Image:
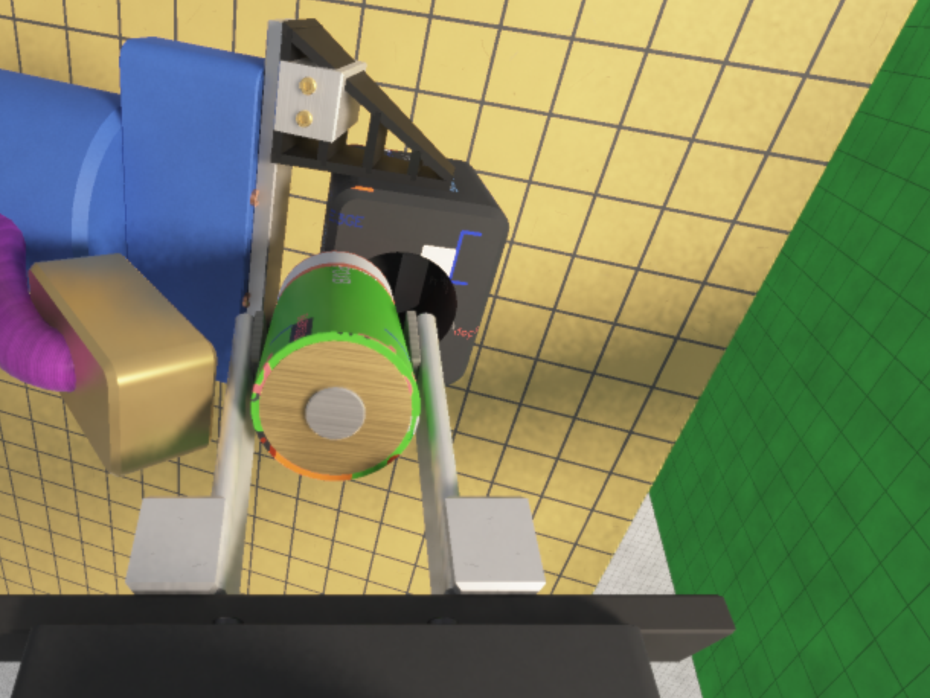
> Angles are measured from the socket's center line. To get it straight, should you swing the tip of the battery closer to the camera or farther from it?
closer

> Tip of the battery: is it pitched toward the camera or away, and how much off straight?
Away, 8°

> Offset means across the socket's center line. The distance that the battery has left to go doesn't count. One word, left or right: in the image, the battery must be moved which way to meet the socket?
right

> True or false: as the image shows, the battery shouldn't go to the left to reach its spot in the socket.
True

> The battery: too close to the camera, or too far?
Too close

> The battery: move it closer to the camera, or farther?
Farther

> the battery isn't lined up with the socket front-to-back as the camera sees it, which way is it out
forward, toward the camera
